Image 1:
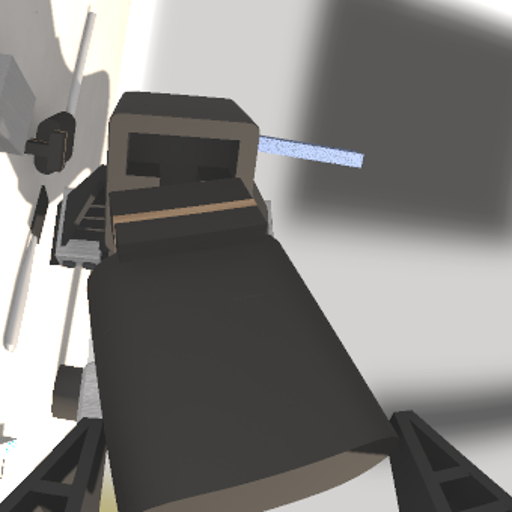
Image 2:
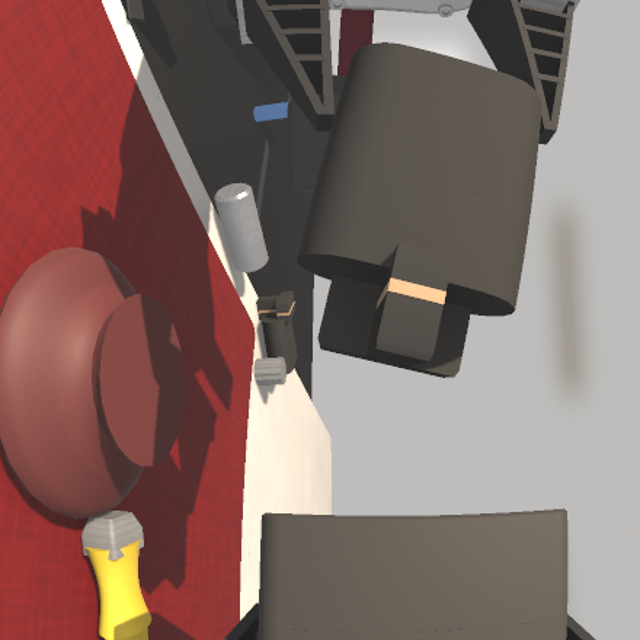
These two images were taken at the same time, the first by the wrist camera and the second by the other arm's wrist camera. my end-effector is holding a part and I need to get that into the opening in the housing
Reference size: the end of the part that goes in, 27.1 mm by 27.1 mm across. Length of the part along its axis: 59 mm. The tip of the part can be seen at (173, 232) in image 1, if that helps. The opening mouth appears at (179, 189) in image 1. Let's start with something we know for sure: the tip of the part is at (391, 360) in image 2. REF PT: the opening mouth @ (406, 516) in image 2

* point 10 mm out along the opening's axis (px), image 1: (181, 202)
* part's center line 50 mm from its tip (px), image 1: (249, 441)
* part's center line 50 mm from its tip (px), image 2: (440, 120)
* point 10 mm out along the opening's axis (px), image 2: (406, 456)
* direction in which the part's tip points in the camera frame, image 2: [-0.22, 0.97, -0.07]
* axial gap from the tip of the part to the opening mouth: 26.6 mm
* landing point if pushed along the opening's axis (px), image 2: (391, 516)
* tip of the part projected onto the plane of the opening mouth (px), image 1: (170, 191)
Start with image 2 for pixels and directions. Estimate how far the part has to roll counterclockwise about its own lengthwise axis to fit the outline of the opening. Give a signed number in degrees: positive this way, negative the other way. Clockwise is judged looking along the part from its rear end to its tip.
-6
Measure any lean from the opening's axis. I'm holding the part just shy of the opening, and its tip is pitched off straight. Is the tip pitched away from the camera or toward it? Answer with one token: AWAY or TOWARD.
AWAY
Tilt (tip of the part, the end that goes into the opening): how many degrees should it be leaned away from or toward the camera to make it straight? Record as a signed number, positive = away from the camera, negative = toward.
-14°
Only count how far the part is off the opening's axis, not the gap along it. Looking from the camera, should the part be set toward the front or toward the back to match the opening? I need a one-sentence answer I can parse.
It should be set toward the back.
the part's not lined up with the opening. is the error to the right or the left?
to the left
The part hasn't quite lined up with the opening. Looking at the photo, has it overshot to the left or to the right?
It has overshot to the left.
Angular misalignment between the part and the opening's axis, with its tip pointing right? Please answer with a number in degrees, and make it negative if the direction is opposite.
-13
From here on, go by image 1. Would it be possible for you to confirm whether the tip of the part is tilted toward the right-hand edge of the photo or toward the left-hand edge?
It is tilted toward the left-hand edge.
